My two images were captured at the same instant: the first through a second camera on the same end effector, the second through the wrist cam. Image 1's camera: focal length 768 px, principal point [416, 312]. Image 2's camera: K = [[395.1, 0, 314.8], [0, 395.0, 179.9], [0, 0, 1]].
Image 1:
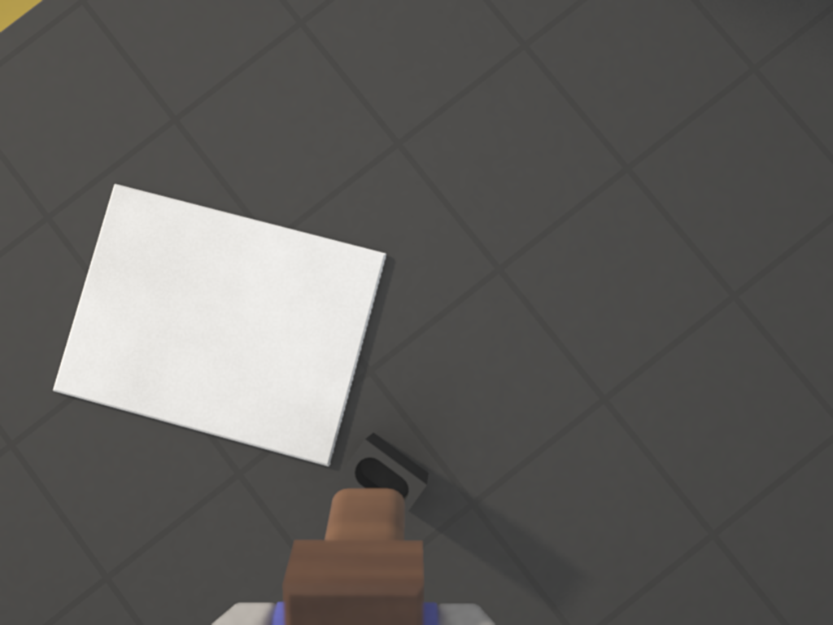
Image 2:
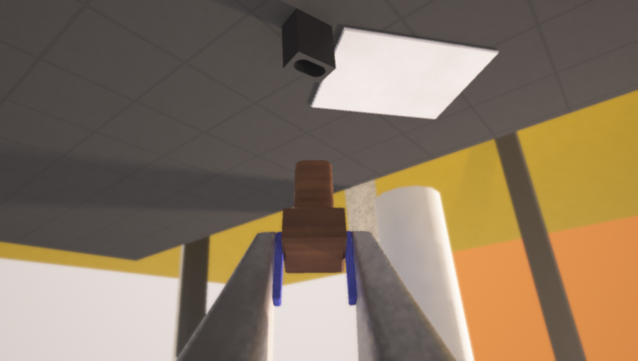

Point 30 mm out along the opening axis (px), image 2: [313, 129]
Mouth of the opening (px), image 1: [381, 481]

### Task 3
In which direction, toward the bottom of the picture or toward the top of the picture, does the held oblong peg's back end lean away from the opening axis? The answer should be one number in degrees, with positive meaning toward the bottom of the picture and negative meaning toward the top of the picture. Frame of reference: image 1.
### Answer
19.7
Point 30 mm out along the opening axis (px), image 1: [370, 500]

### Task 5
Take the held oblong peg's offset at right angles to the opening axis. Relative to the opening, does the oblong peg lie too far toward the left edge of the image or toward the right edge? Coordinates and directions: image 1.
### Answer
It lies too far toward the right edge.

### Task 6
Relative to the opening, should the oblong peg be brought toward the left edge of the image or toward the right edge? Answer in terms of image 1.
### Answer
It should be brought toward the left edge.
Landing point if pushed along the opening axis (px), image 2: [307, 71]
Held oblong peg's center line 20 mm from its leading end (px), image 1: [362, 561]
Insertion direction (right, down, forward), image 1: [0.03, 0.08, 1.00]
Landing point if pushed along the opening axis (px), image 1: [385, 473]
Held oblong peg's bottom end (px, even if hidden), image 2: [313, 164]
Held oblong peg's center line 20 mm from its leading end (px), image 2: [313, 204]

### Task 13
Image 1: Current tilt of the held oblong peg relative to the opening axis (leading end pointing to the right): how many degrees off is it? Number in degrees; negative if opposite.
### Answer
-2.4

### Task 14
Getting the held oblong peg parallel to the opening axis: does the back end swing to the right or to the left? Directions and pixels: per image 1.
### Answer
Left
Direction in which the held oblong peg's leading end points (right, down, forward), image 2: [-0.01, -0.73, 0.69]
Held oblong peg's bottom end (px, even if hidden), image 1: [368, 502]

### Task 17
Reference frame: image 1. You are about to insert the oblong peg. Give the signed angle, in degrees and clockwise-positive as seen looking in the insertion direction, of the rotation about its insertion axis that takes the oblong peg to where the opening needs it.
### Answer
+34.9°

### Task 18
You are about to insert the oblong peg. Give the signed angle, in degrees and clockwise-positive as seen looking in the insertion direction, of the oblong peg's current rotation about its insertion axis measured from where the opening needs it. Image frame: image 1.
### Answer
-34.9°
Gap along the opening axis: 44.6 mm

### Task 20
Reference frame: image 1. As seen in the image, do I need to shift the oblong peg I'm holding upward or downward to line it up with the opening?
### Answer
downward

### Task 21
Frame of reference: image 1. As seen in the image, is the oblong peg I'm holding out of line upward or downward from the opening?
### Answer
upward
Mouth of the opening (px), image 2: [309, 68]

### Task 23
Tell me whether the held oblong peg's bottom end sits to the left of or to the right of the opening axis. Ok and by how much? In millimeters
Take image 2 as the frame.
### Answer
1.0 mm left

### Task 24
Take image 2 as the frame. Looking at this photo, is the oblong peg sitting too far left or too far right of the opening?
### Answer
It's sitting too far left.
